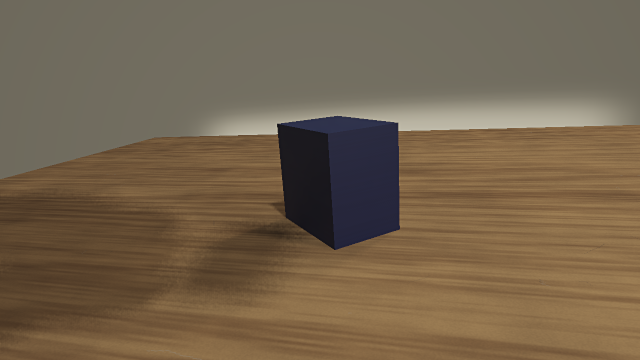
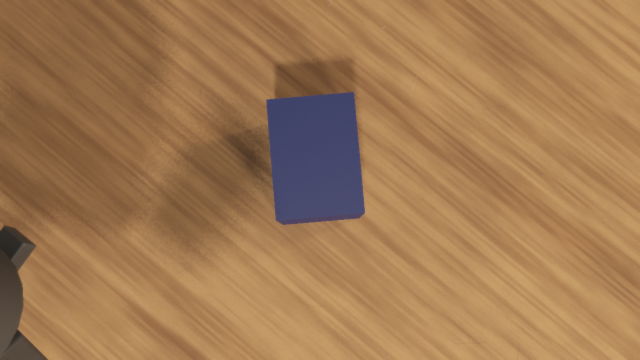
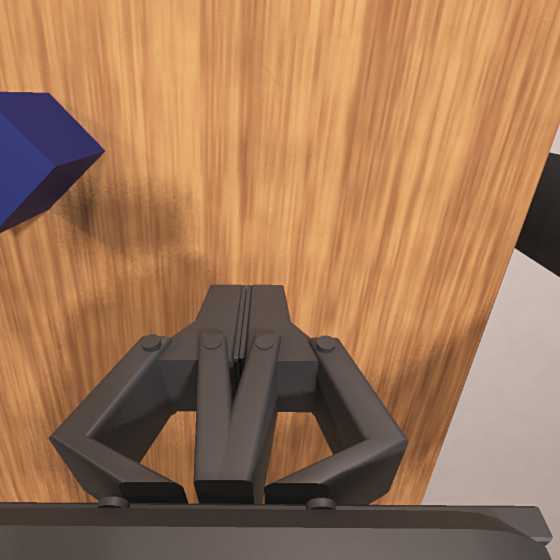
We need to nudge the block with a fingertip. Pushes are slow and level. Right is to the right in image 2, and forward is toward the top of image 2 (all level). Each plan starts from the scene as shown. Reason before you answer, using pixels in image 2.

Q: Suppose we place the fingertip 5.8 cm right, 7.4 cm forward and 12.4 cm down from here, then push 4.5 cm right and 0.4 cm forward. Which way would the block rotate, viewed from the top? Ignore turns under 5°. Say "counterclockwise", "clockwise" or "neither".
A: Center of mass: (316, 163)
Path: (231, 210) to (315, 203)
Looking along the push, its line passes 2.2 cm right of the center of mass.
Pushing on the right turns it counterclockwise.
Answer: counterclockwise

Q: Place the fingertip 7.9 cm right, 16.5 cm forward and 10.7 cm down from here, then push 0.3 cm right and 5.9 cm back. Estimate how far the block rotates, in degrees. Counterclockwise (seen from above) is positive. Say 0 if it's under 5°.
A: Center of mass: (316, 163)
Path: (269, 36) to (274, 147)
Looking along the push, its line passes 2.1 cm right of the center of mass.
Pushing on the right turns it counterclockwise.
Answer: 43
